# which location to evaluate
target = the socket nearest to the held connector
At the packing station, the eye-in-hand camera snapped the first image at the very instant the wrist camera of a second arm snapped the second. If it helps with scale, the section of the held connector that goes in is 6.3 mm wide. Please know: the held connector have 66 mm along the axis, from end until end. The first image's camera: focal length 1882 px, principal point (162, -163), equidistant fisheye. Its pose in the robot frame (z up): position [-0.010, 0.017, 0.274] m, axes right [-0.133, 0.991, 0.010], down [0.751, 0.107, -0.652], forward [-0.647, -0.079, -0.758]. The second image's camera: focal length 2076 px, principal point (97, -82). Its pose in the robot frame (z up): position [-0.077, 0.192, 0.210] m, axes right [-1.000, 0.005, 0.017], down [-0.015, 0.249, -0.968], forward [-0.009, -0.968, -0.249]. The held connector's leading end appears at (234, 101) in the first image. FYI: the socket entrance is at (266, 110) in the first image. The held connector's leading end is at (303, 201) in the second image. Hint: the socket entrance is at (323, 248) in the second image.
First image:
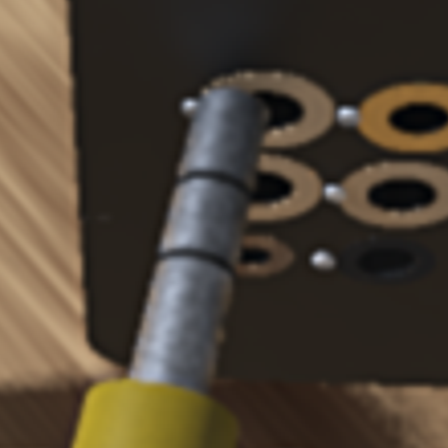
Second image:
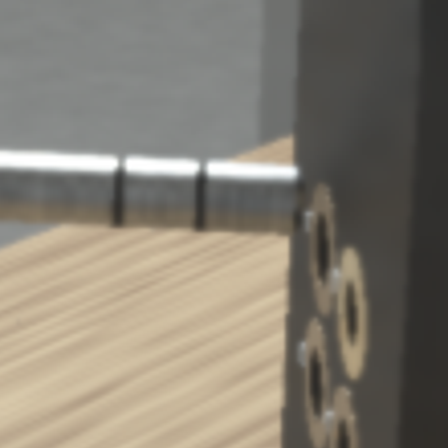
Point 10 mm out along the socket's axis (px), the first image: (262, 209)
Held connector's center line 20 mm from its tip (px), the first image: (188, 304)
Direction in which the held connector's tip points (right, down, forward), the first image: [0.21, -0.74, 0.64]
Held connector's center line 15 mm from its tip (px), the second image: (141, 194)
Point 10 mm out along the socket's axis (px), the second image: (214, 250)
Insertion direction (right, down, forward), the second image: [1.00, 0.00, 0.08]
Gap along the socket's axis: 1.5 mm
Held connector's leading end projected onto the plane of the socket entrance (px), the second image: (319, 201)
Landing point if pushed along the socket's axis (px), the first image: (235, 87)
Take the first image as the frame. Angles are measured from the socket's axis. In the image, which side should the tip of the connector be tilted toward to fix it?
Left
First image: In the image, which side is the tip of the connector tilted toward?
Right
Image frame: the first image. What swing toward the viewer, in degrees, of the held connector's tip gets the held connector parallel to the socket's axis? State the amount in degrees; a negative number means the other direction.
0
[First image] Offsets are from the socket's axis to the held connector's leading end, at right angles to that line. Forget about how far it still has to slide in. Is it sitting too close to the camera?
Yes
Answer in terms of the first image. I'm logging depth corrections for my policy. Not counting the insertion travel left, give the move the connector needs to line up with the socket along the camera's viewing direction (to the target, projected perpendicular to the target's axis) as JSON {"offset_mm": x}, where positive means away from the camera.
{"offset_mm": 3.5}
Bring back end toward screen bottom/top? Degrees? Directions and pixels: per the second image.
Toward screen bottom, 3°
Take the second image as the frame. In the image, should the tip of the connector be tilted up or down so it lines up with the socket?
up
